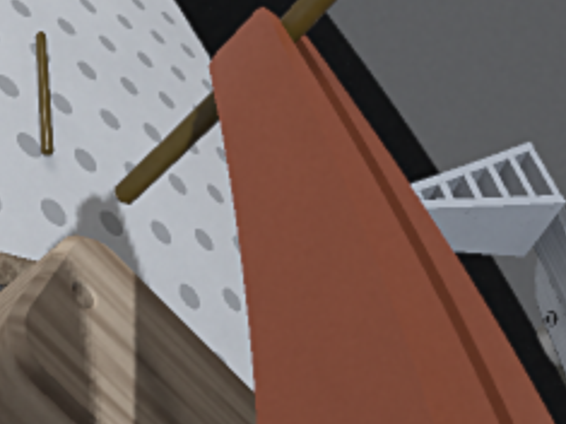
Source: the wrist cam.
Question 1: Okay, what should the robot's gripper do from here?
Swing the gripped rod's back end 2.1° toward the bottom of the picture and 2.1° to the far side, pivoting on its tip. Move the gripped rod 8.8 mm toward the bottom of the picture and 9.4 mm to the near side. Then push it straight in.
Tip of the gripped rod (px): [121, 197]
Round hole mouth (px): [85, 294]
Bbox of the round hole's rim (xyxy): [74, 282, 95, 306]
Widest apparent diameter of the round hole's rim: 28 px
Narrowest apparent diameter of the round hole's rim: 16 px
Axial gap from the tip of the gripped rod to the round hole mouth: 11.3 mm
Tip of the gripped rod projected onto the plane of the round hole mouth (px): [76, 234]
